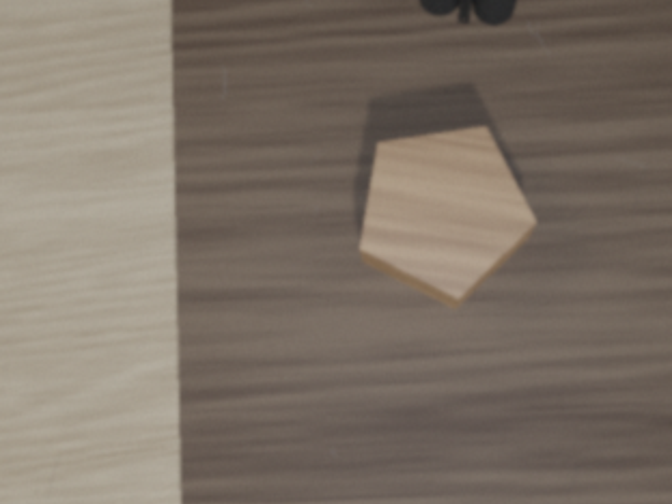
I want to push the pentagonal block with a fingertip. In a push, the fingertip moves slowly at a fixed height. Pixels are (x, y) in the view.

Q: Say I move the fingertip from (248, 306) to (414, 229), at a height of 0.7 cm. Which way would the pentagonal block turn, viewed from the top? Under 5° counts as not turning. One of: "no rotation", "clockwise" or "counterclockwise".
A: no rotation

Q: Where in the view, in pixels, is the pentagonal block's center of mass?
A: (442, 215)

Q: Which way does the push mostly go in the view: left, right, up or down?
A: right
